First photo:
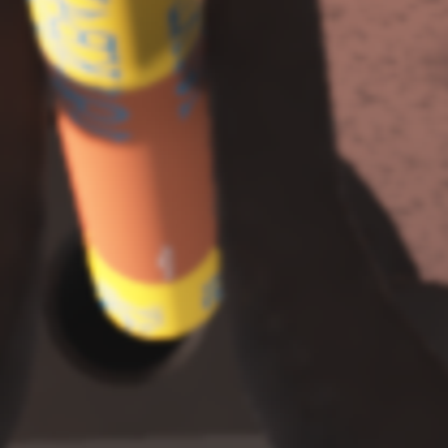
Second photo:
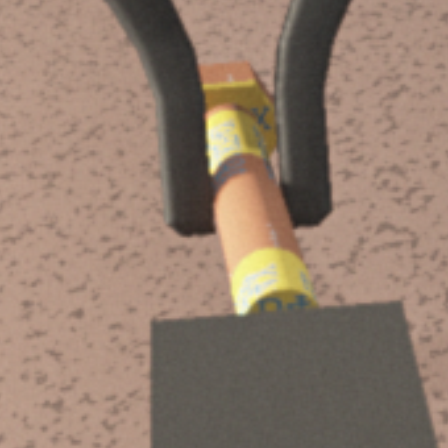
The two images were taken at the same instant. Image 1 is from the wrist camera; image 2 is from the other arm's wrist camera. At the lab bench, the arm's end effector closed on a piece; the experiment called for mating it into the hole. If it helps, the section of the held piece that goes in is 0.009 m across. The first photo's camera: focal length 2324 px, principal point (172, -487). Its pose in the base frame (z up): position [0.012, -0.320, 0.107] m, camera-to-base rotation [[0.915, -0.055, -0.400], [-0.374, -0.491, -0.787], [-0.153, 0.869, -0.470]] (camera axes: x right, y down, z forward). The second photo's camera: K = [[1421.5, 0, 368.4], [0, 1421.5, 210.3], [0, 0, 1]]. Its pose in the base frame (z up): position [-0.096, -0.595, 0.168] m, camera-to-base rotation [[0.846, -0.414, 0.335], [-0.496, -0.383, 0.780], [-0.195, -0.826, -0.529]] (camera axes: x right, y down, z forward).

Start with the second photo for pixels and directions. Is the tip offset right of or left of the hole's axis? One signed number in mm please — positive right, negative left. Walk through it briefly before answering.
Tip at (282, 325), hole at (266, 391)
Gap along the axis ≈ 11.0 mm
Pushed straight in, it lands at (290, 389)
Its miss has a component of 24.8 px right
Scale that way ≈ 9.71 px/mm
Offset = 24.8 / 9.71 = 2.6 mm
Answer: 2.6
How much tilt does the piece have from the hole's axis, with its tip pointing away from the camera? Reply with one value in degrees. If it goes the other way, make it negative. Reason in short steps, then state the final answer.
Tip at (282, 325)
50 mm back along its center line: (238, 165)
If it were straight, that would be at (254, 108)
The difference has a component of 51.3 px farther from the camera
At about 6.2 px/mm, that's 51.3 / 6.2 = 8.3 mm
Its rear end leans asin(8.3 / 50) = 10° that way, so its tip points closer to the camera
Answer: -10
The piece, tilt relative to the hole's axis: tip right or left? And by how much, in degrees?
right, 4°
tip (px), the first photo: (161, 271)
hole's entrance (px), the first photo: (126, 296)
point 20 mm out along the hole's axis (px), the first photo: (124, 250)
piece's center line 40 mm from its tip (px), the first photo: (123, 34)
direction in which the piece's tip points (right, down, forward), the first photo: [0.05, 0.59, 0.80]
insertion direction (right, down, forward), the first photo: [-0.01, 0.45, 0.89]
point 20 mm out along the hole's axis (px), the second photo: (254, 280)
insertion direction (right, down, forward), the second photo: [0.13, 0.54, -0.83]
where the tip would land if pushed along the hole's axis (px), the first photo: (160, 295)
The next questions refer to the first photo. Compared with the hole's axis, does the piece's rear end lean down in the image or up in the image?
up
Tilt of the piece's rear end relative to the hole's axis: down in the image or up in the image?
up
